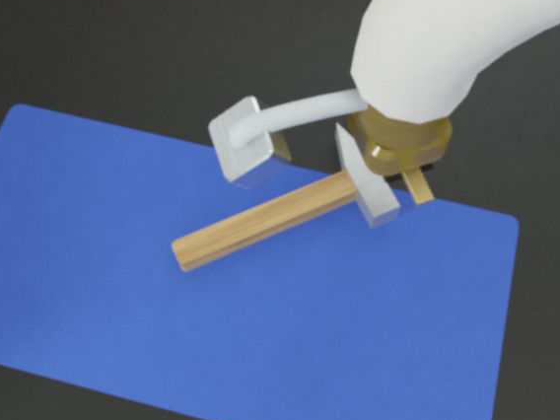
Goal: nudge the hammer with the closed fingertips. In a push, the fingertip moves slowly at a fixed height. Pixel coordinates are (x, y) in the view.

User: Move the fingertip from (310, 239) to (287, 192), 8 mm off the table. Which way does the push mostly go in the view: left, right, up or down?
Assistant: up

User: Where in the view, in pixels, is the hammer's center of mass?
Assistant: (355, 185)

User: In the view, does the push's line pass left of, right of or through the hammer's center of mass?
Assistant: Left of it

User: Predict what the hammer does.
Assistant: It slides, and turns clockwise by about 35° (seen from above).
